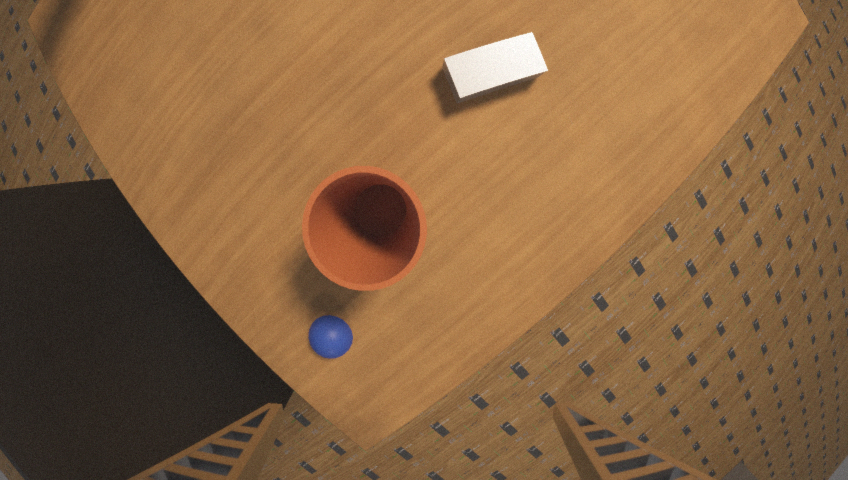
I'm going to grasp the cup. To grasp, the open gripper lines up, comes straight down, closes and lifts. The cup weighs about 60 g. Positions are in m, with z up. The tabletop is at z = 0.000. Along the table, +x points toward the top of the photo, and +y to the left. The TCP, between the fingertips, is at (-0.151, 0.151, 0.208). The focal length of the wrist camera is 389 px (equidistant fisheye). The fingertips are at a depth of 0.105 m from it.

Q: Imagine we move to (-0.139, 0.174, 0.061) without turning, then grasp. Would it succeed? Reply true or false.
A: false

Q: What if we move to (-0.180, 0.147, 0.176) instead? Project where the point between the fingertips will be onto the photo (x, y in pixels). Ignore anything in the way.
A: (428, 426)

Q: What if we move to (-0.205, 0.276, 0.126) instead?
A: (209, 393)
